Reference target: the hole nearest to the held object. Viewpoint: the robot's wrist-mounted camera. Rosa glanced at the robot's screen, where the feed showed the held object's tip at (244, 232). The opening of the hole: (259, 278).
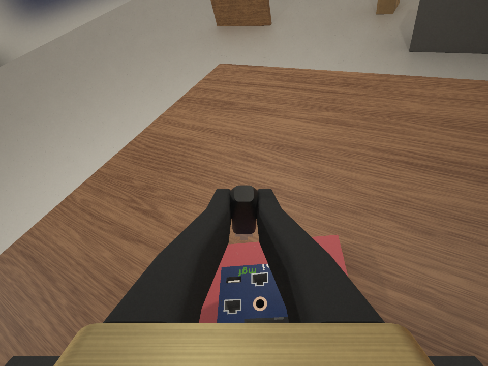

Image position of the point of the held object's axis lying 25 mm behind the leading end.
(244, 217)

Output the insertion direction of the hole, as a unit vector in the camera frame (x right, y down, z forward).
[0.20, 0.67, 0.71]

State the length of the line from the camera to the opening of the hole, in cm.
24.6 cm

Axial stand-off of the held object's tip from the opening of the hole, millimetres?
64.2 mm

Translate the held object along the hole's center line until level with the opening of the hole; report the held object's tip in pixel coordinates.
(259, 274)

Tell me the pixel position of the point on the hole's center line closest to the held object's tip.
(243, 235)

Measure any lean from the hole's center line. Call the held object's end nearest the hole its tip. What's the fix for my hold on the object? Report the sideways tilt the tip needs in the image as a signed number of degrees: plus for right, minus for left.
7°

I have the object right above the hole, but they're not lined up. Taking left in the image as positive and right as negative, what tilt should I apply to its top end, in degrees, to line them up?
7°

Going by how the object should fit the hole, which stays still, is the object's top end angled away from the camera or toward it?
The top end is angled 17 degrees toward the camera.
